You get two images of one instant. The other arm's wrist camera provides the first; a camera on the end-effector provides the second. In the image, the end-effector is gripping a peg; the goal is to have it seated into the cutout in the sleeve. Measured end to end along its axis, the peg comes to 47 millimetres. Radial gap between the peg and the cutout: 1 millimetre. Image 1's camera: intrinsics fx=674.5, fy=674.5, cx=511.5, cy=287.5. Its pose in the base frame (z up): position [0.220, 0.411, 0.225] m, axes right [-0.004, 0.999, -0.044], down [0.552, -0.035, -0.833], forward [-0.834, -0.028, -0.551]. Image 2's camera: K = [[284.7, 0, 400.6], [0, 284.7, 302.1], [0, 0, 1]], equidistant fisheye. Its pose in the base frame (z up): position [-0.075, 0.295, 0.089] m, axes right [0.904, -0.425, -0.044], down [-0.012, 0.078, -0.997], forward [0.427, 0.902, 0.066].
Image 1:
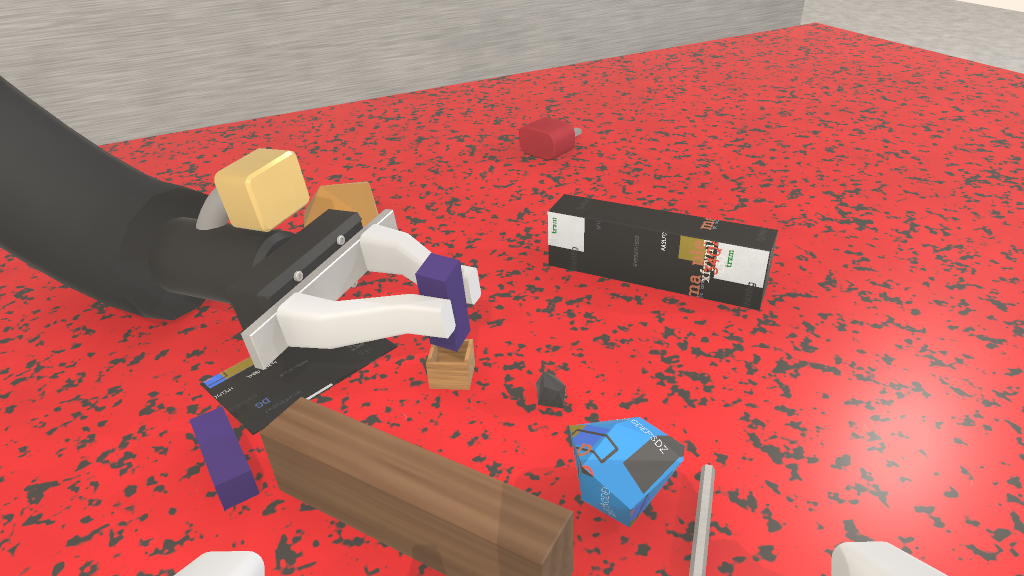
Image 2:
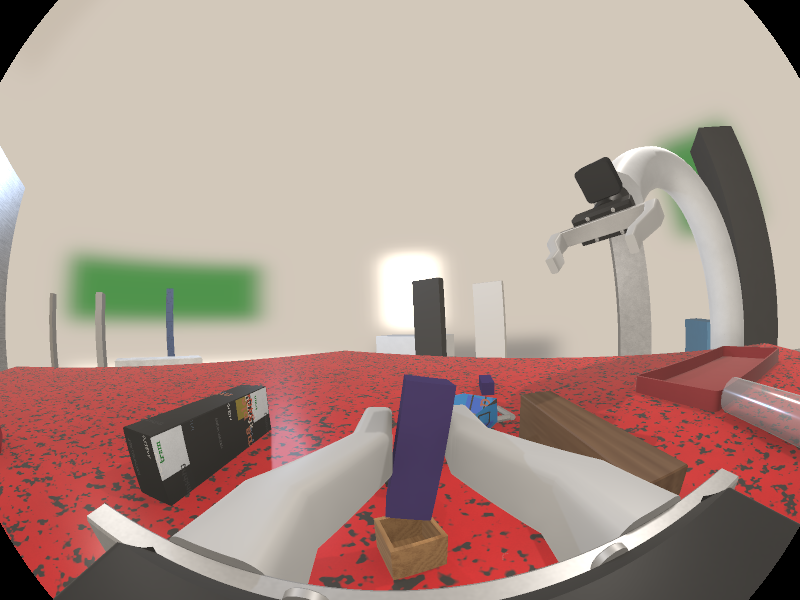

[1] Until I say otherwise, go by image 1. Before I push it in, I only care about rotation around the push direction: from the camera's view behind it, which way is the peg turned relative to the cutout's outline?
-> Clockwise
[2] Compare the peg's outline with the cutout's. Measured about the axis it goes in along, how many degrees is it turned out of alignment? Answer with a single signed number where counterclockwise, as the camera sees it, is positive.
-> -18 degrees
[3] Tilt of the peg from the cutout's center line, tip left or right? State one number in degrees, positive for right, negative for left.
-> 2
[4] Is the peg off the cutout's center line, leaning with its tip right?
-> Yes
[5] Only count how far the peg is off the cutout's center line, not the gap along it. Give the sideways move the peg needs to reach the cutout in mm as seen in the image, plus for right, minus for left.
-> -1.2 mm
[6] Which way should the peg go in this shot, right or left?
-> It should go left.
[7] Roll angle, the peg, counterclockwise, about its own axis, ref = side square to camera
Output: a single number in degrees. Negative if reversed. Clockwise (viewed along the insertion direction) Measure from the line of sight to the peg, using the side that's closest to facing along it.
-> -35
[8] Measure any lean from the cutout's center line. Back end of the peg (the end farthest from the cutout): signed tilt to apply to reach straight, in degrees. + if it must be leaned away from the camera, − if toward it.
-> 11°
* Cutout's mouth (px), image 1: (449, 351)
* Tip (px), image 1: (450, 337)
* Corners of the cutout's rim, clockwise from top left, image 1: (436, 340), (469, 341), (463, 362), (430, 361)
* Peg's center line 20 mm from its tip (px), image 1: (445, 308)
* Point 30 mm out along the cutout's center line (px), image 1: (443, 301)
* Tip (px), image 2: (407, 507)
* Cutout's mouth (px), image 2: (409, 527)
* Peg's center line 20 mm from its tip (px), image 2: (416, 458)
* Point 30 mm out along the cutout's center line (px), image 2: (405, 458)
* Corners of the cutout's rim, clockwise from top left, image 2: (379, 520), (421, 510), (441, 534), (394, 548)
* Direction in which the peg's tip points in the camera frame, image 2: [-0.14, 0.98, -0.13]
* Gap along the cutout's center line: 8.9 mm
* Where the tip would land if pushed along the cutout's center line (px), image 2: (408, 525)
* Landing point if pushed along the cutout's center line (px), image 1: (452, 351)
